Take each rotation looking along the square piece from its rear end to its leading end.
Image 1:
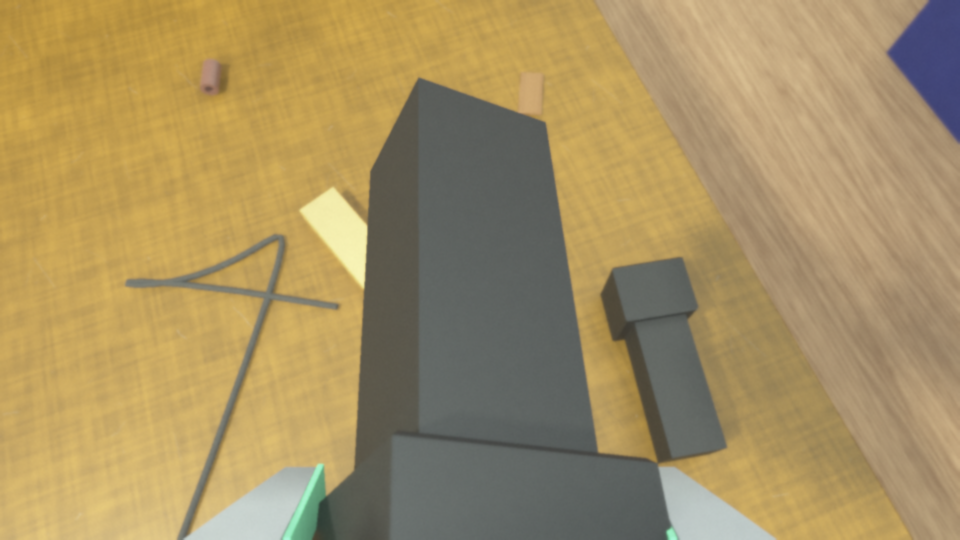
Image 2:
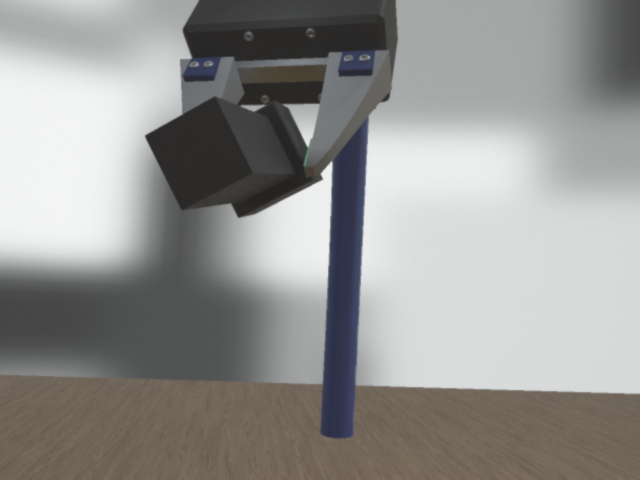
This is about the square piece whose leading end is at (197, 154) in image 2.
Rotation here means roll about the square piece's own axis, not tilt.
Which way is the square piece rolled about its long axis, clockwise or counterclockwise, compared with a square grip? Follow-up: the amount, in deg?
Clockwise, 26.7°
